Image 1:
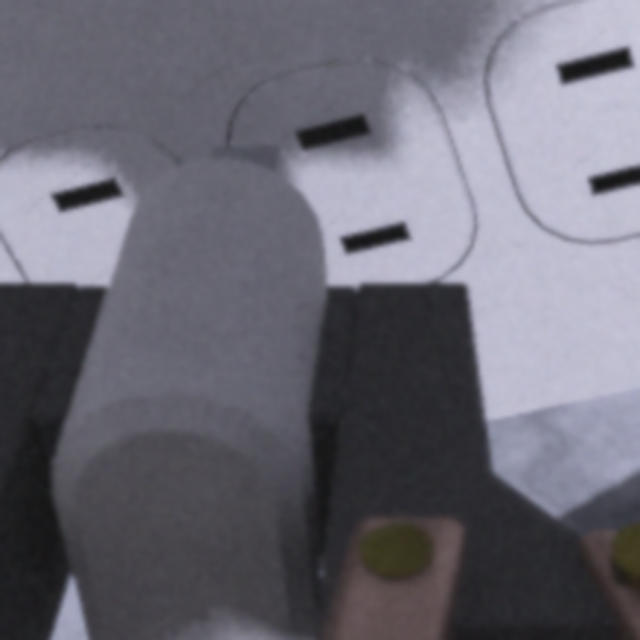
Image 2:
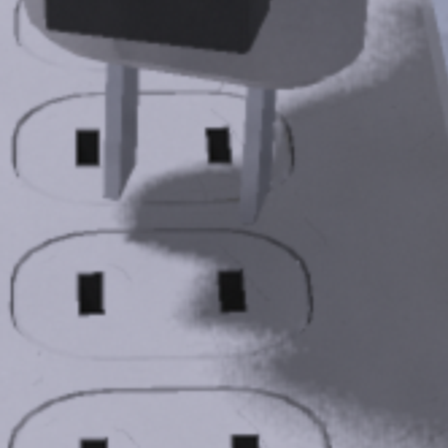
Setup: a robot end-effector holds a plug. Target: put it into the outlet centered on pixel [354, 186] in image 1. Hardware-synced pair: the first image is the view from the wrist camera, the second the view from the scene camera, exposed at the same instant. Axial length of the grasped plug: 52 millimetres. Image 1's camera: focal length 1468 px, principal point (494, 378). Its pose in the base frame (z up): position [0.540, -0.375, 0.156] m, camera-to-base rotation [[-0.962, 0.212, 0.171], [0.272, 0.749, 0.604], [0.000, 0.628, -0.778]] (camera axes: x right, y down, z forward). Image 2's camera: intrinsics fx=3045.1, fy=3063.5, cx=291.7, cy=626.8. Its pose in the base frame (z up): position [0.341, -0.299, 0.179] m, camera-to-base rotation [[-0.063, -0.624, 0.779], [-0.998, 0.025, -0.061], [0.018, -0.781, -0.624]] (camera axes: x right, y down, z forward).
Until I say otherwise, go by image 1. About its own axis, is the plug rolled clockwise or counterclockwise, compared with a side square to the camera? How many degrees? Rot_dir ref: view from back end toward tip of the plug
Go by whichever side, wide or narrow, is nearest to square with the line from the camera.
Counterclockwise, 14°

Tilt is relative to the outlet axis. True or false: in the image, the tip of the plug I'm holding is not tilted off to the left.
False

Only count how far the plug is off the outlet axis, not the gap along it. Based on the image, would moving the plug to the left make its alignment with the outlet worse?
Yes

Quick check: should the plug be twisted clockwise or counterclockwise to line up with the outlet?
counterclockwise

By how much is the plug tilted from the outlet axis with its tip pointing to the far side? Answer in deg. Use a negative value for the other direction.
4

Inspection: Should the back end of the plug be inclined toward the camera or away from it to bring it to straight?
The back end should be inclined 4° away from the camera.
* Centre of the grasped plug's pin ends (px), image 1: (253, 210)
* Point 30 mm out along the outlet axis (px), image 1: (328, 376)
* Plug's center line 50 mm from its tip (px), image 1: (192, 565)
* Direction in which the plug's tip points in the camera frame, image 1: [-0.05, -0.58, 0.81]
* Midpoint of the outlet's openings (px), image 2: (161, 292)
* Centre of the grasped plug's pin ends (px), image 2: (186, 195)
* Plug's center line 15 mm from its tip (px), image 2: (193, 52)
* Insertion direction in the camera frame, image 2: [-0.02, 0.78, 0.62]
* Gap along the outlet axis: 4.6 mm
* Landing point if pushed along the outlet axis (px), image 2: (187, 238)
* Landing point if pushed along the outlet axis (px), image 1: (259, 186)

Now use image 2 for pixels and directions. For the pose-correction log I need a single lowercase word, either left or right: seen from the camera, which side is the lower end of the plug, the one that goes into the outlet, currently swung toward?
left
